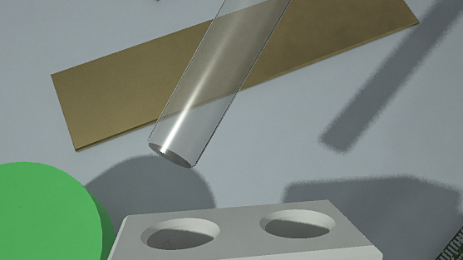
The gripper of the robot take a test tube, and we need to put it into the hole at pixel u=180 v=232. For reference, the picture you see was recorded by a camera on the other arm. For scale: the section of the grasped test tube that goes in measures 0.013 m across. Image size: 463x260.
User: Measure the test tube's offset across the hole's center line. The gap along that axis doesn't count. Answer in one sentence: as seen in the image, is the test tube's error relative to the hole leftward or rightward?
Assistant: Its error is leftward.
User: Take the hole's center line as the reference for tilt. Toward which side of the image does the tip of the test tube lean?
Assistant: Left
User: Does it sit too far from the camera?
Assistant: Yes.
